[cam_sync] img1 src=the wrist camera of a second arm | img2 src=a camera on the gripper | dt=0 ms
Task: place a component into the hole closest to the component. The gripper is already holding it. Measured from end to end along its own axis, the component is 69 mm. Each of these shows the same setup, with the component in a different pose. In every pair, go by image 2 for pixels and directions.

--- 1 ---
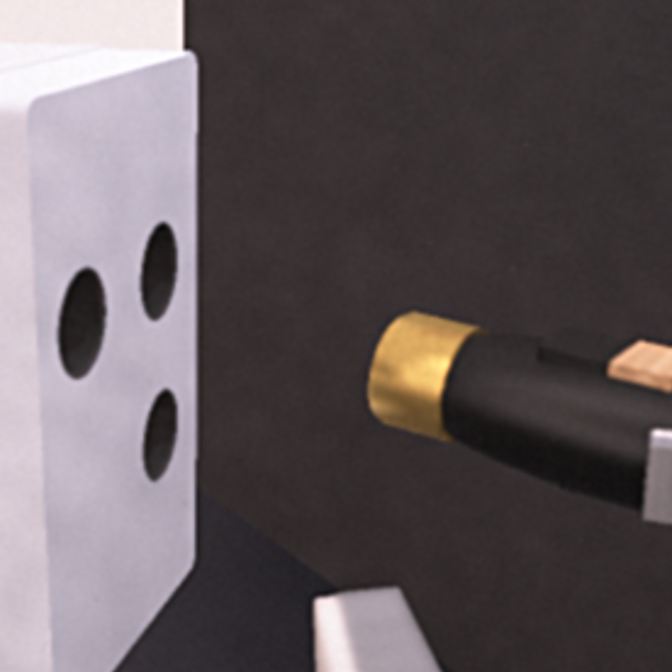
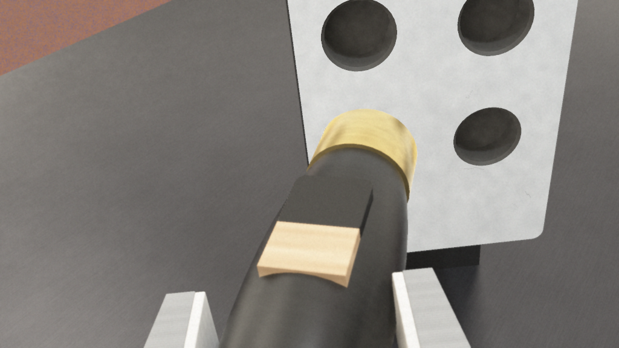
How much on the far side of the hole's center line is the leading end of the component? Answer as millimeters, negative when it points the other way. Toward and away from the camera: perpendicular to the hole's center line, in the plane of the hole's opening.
-1.5

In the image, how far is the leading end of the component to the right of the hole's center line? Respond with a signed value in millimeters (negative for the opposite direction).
-4.5

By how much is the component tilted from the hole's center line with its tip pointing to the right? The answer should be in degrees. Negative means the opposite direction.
17.4
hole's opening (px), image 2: (359, 36)
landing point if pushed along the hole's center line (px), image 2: (342, 35)

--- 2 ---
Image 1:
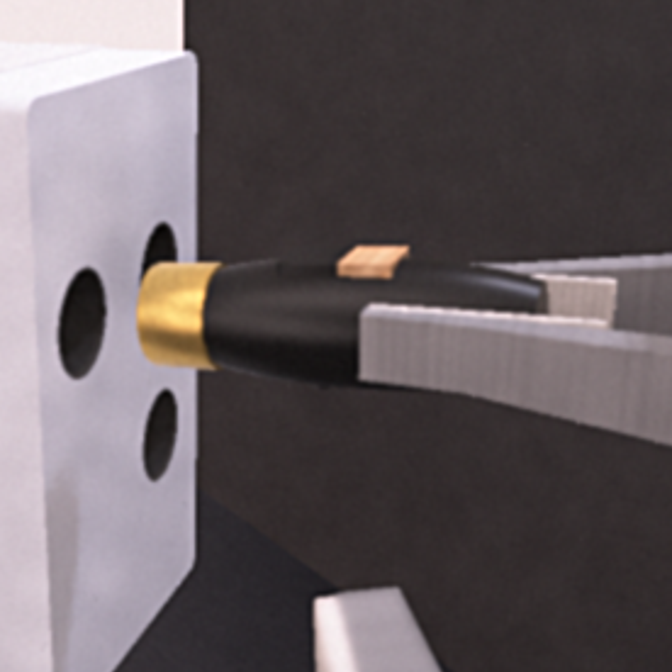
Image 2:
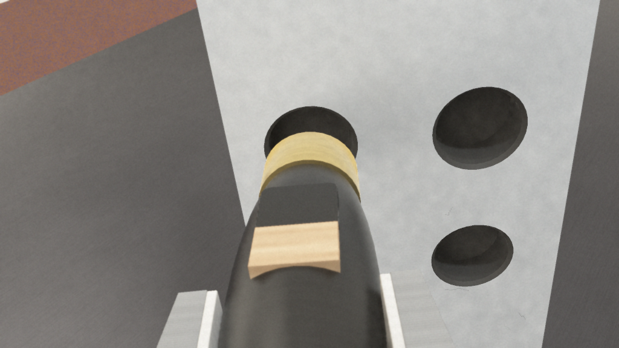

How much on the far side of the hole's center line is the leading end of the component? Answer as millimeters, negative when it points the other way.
-3.6

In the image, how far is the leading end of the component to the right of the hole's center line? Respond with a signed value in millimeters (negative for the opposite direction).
-0.3

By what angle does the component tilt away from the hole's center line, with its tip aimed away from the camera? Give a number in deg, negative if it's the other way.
4.8

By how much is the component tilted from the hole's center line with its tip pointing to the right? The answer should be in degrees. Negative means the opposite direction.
2.6
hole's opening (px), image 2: (311, 148)
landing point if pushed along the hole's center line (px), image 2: (309, 134)

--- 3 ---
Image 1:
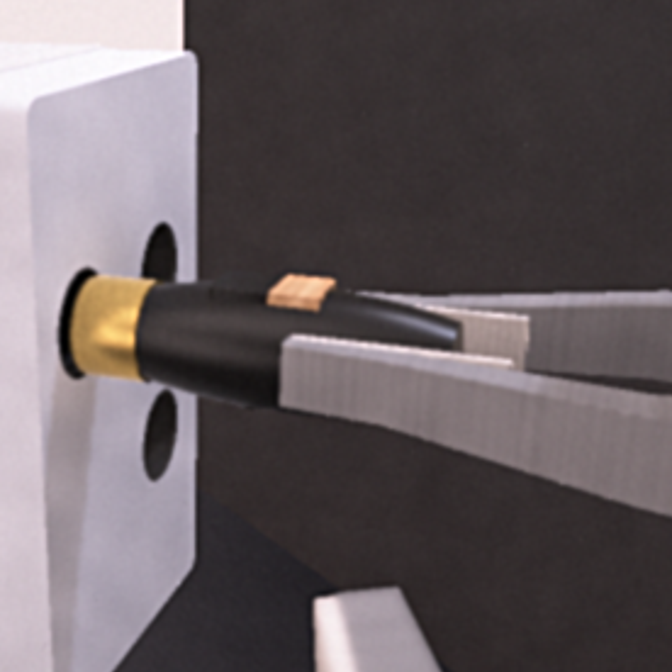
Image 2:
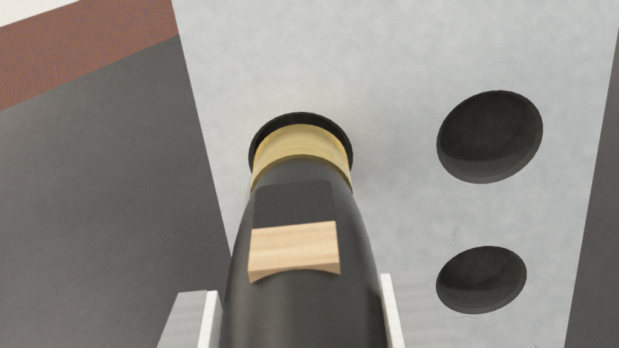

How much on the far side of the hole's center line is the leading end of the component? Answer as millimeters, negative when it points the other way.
0.0

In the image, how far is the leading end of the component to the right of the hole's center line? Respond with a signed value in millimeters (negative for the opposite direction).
0.0

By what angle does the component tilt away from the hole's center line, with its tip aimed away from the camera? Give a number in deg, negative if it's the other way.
0.0

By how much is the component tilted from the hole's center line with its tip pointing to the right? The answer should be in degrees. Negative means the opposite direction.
0.0
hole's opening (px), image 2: (300, 159)
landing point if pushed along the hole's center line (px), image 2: (300, 159)

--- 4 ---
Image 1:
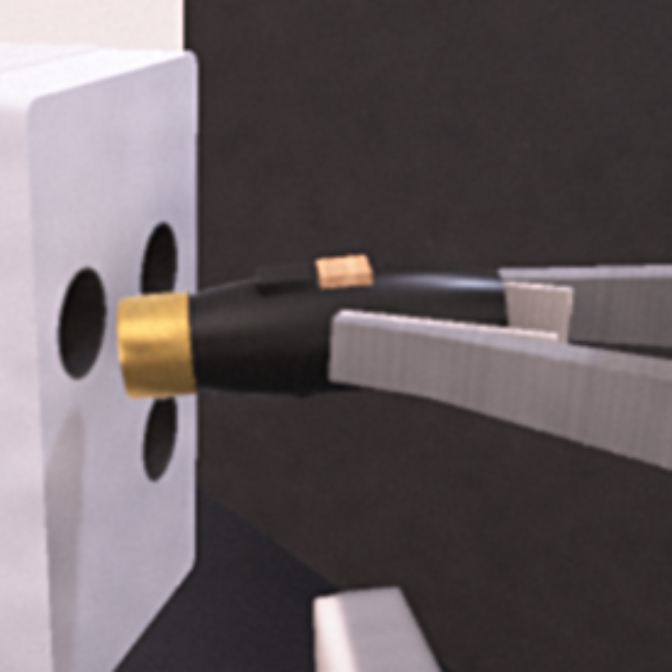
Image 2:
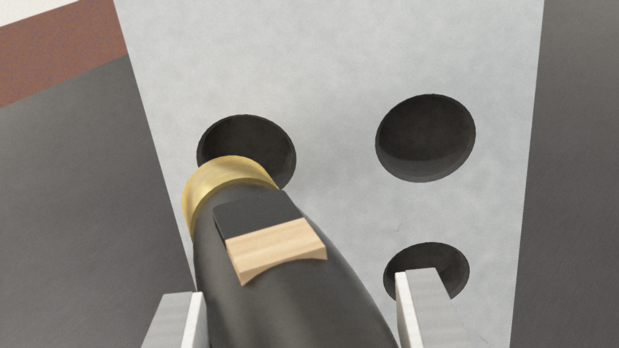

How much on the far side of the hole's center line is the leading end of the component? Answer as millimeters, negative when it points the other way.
3.7

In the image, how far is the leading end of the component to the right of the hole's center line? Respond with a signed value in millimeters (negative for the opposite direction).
-2.7

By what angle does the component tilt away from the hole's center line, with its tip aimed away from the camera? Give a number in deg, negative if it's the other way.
12.0

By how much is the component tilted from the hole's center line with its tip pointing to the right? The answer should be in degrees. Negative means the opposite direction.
-15.9
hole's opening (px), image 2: (246, 159)
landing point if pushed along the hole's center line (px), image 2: (232, 171)

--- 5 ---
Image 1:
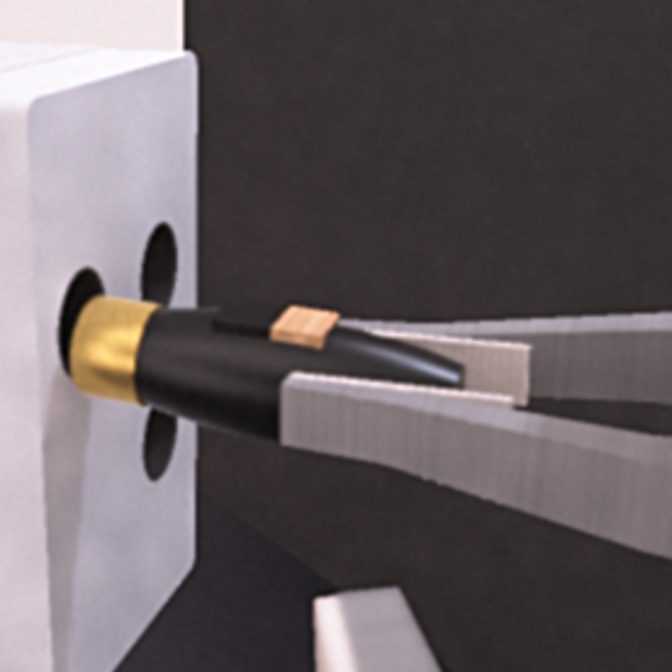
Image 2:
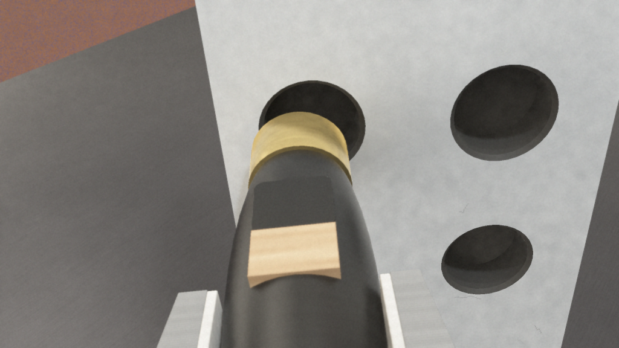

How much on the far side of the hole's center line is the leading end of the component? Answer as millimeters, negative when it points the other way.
3.2

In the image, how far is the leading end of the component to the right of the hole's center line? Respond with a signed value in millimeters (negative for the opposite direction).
-2.7

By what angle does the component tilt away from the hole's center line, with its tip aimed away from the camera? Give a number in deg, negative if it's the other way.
-3.0

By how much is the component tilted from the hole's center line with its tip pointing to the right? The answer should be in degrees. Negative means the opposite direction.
-0.2
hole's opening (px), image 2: (312, 129)
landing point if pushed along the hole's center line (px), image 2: (299, 143)
